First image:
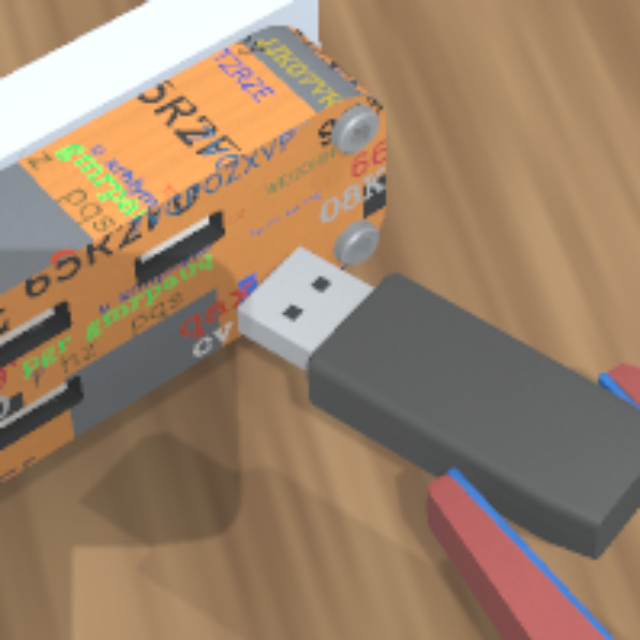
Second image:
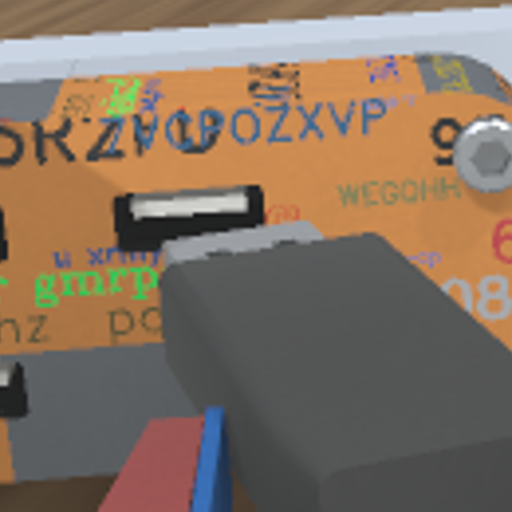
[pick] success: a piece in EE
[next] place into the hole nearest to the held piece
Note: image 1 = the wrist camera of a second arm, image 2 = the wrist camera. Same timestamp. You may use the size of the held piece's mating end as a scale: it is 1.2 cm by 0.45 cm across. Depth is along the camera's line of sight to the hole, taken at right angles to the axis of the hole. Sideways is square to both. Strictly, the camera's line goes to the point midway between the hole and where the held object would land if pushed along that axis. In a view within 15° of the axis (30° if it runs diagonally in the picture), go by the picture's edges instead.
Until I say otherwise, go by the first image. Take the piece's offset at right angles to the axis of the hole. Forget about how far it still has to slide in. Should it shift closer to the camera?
Yes

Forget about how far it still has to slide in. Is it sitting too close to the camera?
No

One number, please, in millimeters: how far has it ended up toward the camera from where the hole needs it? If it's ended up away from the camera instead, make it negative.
-1.7 mm

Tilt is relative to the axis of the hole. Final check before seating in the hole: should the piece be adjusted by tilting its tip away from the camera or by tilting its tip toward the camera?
It should be adjusted by tilting its tip 5° away from the camera.

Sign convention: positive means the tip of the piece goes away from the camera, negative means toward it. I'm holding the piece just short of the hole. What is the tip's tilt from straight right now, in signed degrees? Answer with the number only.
-5

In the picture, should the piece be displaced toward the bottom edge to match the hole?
Yes

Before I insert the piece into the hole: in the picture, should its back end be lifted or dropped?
Dropped

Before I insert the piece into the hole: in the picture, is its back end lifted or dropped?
Lifted

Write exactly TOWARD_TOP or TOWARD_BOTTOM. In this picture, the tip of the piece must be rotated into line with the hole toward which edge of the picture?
TOWARD_TOP
